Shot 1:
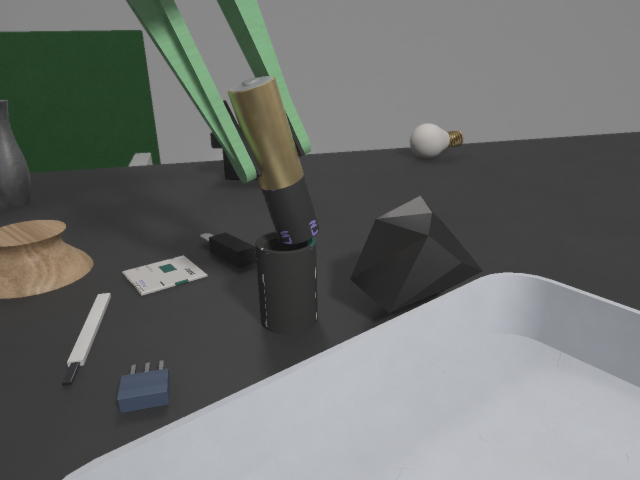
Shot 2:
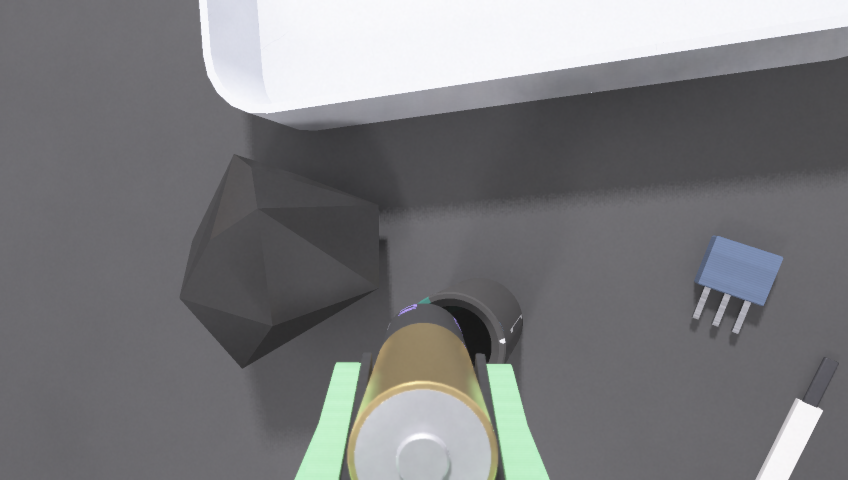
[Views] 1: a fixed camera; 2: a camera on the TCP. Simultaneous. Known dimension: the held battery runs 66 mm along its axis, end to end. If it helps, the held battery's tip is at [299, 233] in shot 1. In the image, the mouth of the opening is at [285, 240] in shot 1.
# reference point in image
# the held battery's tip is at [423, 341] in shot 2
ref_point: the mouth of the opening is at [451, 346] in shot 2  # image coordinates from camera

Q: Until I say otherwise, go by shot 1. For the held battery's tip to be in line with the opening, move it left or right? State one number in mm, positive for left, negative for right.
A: 5.9
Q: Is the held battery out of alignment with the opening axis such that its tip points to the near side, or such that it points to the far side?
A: far side
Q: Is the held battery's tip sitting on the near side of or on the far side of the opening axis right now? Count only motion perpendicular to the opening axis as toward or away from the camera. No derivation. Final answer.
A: far side
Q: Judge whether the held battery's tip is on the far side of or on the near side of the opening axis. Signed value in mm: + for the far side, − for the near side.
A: 1.8
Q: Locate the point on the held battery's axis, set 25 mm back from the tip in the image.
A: [282, 181]
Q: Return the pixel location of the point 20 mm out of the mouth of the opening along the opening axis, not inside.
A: [283, 195]
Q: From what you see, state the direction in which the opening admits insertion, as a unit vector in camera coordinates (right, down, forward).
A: [0.02, 0.93, 0.37]
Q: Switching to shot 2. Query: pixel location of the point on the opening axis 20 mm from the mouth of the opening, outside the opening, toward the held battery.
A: [428, 366]
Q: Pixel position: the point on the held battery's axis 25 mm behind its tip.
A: [423, 369]
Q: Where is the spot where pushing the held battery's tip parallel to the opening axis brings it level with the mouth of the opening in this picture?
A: [426, 339]
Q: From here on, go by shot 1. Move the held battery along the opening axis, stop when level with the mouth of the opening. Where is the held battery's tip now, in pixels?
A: [299, 238]
